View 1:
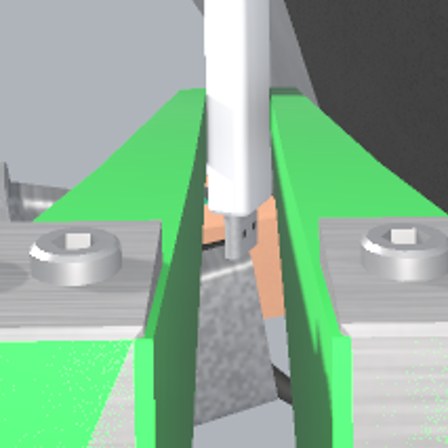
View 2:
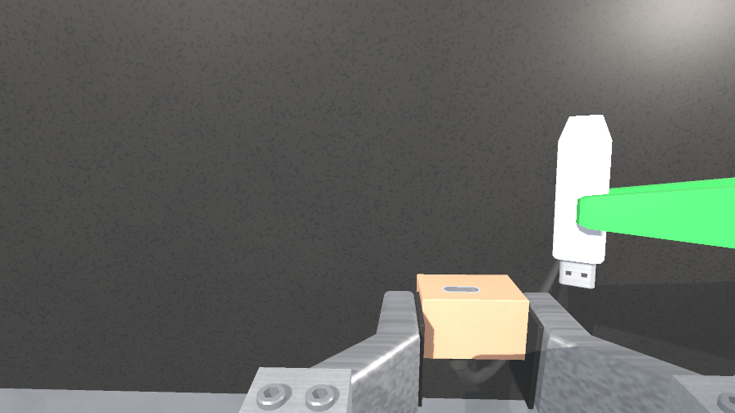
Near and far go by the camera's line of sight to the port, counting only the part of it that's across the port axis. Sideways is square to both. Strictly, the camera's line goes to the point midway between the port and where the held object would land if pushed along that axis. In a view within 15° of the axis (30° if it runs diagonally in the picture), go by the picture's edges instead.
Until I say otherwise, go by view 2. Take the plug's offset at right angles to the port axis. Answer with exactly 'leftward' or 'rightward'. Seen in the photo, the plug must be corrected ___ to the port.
leftward
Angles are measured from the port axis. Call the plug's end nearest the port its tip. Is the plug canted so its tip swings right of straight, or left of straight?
Right
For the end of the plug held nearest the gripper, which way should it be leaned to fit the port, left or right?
right
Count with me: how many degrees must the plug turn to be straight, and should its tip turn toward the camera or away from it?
5 degrees, away from the camera.
